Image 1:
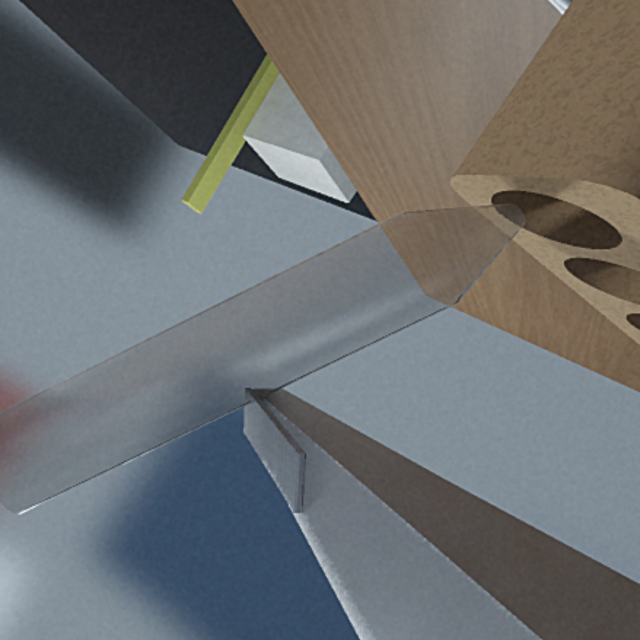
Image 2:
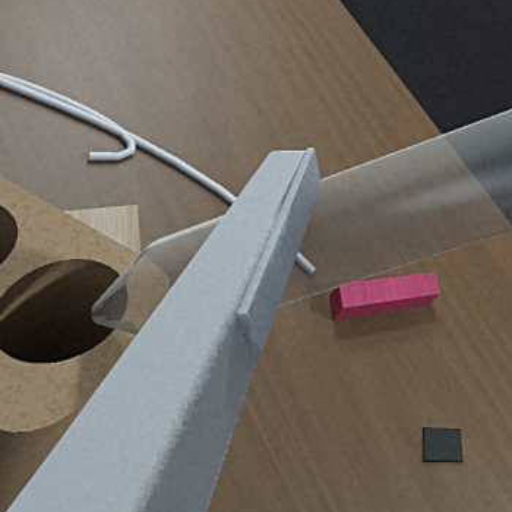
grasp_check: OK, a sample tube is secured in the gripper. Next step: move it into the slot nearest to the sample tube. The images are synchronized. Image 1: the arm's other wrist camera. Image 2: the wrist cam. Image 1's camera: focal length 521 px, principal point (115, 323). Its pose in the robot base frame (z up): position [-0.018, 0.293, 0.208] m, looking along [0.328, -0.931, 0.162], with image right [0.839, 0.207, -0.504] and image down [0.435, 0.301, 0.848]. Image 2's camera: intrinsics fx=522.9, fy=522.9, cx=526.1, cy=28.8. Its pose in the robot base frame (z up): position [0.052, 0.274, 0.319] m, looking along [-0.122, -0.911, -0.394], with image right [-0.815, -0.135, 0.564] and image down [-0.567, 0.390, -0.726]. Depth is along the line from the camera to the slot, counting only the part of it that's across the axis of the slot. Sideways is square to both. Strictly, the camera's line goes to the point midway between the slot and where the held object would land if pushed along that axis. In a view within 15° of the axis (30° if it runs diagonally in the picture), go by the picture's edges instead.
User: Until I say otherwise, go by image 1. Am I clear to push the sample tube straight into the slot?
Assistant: Not yet. Swing the sample tube's tail end 26° right and 20° farther from the camera, pivoting on its tip. Shift the sample tube 6.4 mm right and 4.9 mm farther from the camera. Then push it straight in.
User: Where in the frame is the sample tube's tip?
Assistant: (513, 215)
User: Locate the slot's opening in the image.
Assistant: (552, 220)
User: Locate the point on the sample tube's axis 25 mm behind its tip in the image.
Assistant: (405, 268)
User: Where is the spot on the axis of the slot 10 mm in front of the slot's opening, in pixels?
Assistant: (522, 260)
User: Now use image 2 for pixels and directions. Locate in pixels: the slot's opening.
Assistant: (64, 307)
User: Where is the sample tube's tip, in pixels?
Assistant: (103, 310)
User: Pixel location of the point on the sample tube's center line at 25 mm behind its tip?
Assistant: (188, 281)
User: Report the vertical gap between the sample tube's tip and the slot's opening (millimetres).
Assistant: 3.6
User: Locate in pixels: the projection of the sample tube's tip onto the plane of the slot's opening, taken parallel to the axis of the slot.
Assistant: (99, 318)
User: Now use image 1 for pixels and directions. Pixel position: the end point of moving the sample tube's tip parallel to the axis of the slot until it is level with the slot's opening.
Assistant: (524, 200)
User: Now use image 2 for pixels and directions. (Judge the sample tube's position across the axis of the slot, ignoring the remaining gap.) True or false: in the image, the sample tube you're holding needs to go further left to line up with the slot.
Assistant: True
